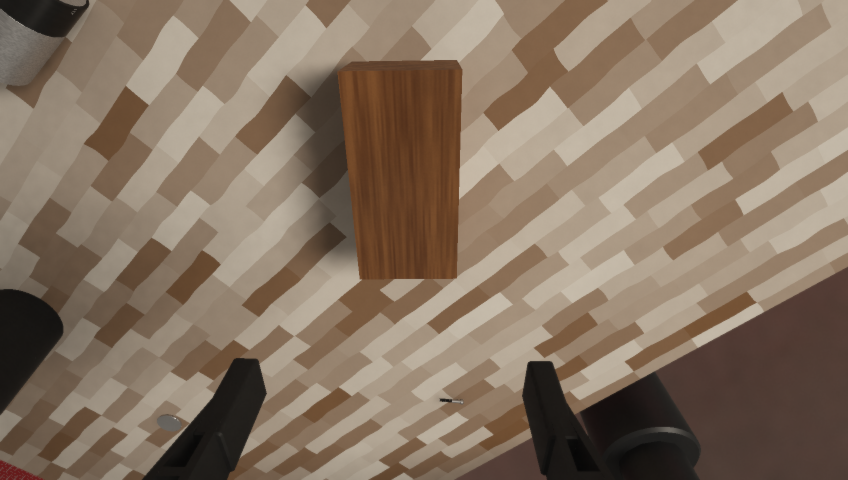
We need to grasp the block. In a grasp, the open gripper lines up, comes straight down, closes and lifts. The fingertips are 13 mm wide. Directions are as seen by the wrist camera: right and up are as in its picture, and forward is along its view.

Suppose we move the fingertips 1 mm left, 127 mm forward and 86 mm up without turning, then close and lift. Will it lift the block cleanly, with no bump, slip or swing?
Yes.

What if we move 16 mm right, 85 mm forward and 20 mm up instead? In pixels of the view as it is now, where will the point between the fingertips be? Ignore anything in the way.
(437, 284)

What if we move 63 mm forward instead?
(403, 332)

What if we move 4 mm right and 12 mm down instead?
(407, 415)

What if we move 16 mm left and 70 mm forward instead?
(371, 328)

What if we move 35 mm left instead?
(279, 377)

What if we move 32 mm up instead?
(393, 273)

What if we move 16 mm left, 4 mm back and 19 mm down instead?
(339, 445)

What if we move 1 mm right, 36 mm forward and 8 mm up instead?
(403, 328)
